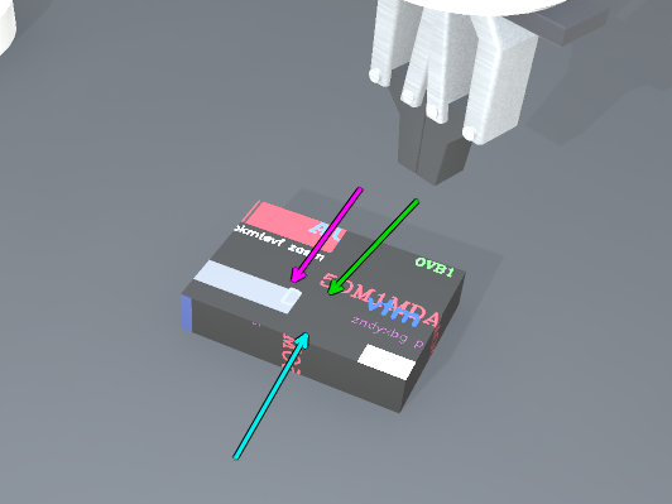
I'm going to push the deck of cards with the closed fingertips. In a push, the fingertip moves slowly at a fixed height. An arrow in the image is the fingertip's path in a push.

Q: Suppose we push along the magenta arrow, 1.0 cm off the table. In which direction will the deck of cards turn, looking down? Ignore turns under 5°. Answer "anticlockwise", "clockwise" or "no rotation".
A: anticlockwise
